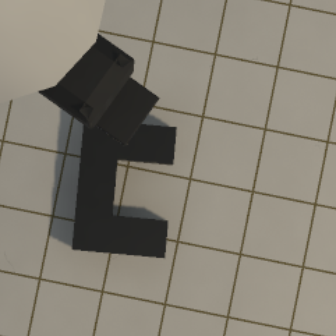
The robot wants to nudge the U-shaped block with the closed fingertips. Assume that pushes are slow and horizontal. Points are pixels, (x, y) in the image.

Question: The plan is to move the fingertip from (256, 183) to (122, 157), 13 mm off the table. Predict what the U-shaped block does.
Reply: It slides, and turns counterclockwise by about 20° (seen from above).
